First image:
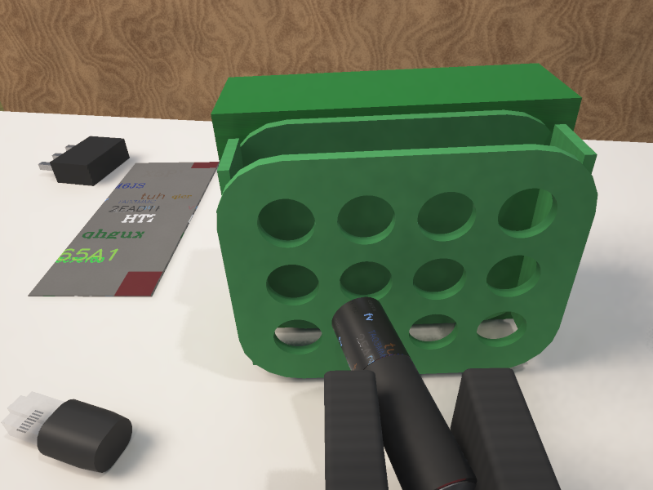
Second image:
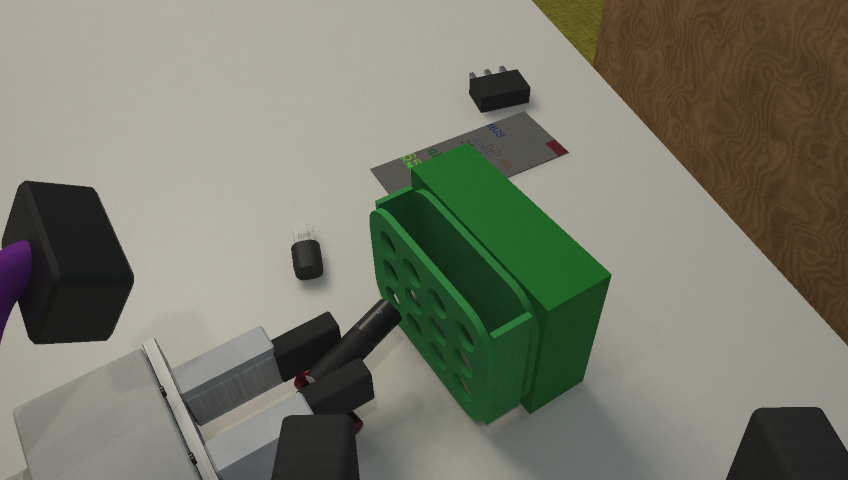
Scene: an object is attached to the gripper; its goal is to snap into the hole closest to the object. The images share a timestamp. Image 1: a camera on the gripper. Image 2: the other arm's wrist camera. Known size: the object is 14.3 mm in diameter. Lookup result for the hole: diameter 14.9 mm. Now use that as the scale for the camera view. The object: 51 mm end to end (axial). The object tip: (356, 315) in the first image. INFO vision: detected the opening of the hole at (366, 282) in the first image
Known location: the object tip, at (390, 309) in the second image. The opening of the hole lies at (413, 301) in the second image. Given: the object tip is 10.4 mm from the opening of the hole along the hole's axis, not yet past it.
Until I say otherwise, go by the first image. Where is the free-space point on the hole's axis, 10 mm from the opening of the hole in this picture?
(368, 306)
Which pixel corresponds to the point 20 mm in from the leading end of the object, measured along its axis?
(386, 376)
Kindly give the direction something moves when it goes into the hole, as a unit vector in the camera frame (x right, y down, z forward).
[-0.01, -0.58, 0.82]
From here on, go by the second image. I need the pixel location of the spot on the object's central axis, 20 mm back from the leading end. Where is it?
(362, 338)
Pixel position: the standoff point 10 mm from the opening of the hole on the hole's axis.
(395, 310)
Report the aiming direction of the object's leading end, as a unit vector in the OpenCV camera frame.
[0.64, -0.63, 0.44]
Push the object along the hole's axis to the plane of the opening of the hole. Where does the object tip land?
(409, 299)
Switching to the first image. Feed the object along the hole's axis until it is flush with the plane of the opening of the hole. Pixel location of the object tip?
(354, 290)
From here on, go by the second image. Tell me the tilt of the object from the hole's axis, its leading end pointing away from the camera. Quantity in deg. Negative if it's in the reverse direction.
5
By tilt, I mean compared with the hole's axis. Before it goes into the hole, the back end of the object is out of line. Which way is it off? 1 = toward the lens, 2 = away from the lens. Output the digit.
1
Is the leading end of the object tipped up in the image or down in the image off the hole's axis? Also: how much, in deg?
17° up
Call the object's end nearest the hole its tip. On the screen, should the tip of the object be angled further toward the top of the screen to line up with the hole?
No
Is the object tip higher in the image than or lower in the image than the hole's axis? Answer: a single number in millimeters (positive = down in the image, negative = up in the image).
-1.3
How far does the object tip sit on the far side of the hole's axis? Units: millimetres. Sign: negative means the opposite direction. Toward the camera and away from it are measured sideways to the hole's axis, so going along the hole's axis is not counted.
3.9
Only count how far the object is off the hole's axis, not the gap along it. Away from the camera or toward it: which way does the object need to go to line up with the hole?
toward
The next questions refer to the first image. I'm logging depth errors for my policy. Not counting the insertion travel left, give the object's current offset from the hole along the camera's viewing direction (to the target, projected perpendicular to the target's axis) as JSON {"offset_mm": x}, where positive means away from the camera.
{"offset_mm": 2.3}
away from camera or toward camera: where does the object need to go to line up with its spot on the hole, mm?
toward camera, 2.3 mm
